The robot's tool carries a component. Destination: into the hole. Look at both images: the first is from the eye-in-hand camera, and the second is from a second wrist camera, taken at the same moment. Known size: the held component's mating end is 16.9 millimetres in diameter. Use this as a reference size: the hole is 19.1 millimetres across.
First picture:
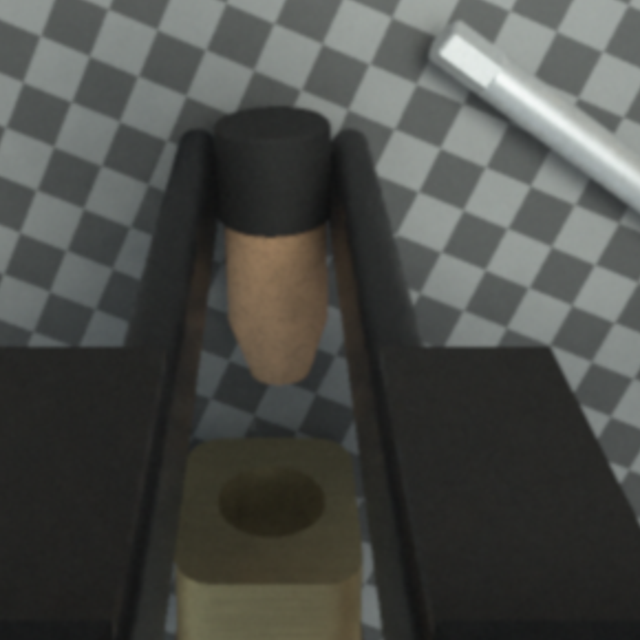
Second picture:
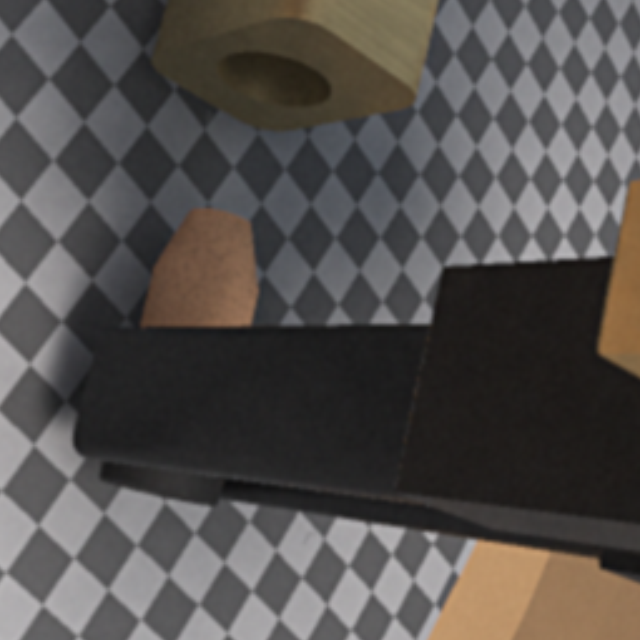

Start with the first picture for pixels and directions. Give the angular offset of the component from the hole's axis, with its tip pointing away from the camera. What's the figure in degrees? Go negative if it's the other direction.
0
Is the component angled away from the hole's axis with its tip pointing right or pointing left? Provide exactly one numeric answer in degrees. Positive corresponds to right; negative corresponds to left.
2
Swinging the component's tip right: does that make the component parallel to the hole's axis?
no
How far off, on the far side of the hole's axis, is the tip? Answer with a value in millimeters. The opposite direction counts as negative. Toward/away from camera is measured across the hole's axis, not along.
3
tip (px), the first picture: (280,368)
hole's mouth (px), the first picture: (271,500)
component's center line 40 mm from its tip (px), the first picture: (272,149)
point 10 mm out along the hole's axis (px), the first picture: (271,451)
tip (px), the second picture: (219,219)
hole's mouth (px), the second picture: (273,80)
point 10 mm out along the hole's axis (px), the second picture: (259,137)
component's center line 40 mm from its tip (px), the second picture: (164,463)
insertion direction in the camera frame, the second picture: [0.24, -0.95, 0.18]
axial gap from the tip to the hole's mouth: 24 mm
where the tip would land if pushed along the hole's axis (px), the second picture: (254,79)
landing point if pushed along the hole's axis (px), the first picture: (279,489)
